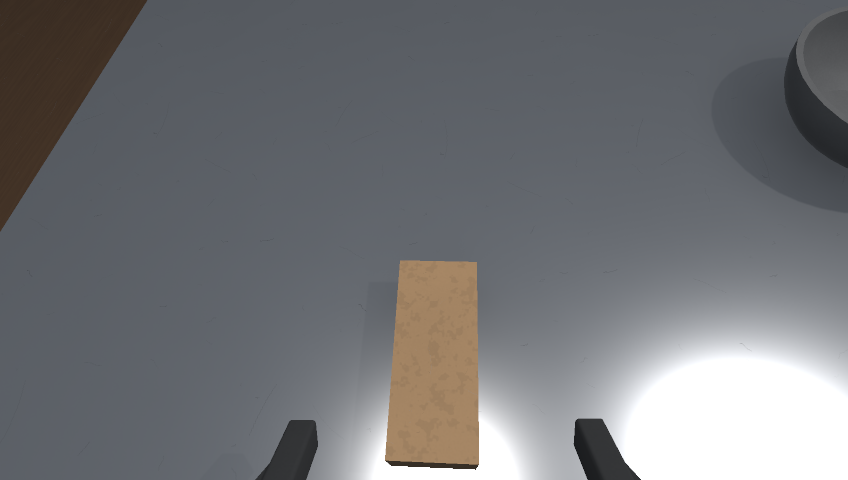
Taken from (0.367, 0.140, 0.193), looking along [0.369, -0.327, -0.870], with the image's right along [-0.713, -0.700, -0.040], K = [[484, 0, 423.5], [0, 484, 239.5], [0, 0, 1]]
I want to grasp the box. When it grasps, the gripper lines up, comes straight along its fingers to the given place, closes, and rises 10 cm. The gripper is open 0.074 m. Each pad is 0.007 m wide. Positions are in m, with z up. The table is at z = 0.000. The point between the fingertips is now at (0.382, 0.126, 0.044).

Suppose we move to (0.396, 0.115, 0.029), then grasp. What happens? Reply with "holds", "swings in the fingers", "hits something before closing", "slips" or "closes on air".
closes on air

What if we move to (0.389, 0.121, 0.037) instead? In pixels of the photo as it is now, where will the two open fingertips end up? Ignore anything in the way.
(318, 405) and (557, 404)
